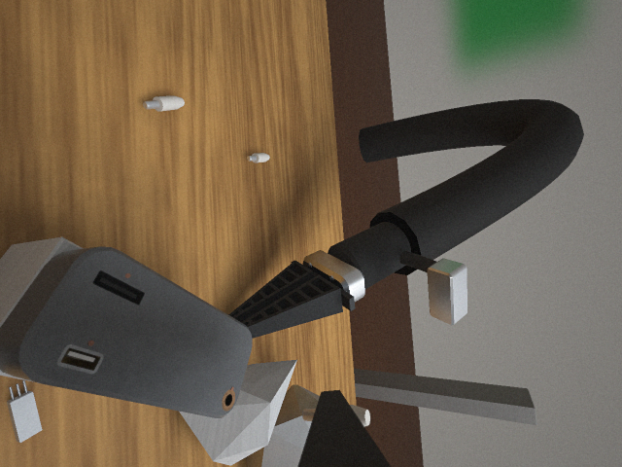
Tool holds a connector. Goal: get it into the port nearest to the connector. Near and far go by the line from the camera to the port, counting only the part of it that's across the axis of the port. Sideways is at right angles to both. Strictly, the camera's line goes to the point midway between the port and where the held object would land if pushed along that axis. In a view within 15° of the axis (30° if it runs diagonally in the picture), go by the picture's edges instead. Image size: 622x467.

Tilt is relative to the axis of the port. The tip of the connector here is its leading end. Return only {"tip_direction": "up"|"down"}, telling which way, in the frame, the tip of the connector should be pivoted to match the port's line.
{"tip_direction": "up"}
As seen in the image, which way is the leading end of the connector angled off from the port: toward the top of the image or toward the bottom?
bottom
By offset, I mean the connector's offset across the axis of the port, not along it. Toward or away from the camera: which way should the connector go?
Toward the camera
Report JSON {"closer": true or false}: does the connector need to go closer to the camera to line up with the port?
{"closer": true}
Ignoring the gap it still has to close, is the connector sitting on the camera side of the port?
No
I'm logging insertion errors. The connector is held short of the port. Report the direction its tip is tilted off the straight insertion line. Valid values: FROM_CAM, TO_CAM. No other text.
FROM_CAM
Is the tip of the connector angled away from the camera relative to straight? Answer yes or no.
yes
